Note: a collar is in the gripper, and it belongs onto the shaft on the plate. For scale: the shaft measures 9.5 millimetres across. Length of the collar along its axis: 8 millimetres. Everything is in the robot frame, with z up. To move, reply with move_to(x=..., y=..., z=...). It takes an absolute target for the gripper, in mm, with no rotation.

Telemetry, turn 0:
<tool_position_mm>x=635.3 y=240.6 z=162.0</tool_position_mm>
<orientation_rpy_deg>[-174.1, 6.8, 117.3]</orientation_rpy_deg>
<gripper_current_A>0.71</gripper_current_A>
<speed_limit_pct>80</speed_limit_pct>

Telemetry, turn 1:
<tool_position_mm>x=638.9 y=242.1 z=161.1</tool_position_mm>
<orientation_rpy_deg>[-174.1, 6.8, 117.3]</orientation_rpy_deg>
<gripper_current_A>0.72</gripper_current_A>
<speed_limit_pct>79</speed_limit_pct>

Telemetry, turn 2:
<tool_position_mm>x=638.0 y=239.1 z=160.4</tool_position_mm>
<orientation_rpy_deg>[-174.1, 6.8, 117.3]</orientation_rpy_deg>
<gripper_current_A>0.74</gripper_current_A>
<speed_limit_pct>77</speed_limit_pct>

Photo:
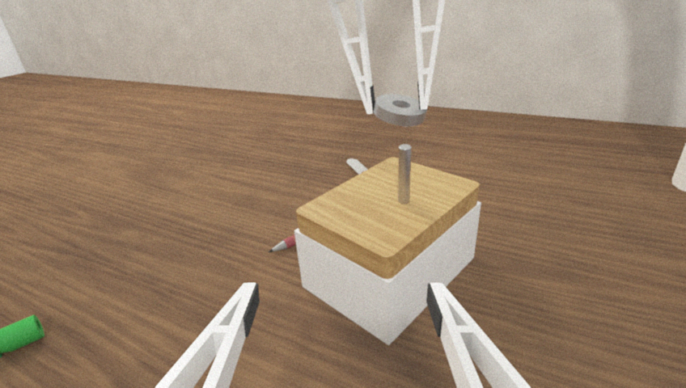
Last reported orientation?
[-174.1, 6.8, 117.3]
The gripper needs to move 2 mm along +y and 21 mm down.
move_to(x=638.0, y=241.1, z=139.4)
